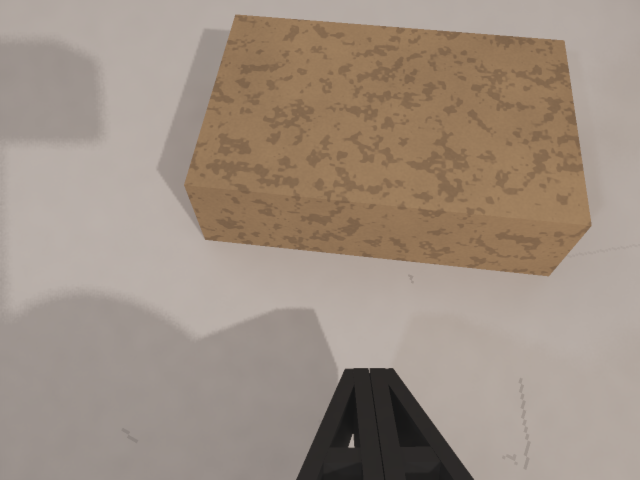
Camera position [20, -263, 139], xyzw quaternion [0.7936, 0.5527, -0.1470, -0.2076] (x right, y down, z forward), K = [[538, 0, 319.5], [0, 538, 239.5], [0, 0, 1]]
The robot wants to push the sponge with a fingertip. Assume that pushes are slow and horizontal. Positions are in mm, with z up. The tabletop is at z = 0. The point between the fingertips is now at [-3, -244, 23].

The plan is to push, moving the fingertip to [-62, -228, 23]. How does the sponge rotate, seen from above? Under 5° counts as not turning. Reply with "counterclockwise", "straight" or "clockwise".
clockwise

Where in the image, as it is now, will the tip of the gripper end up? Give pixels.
[338, 162]

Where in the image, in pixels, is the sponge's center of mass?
[385, 139]
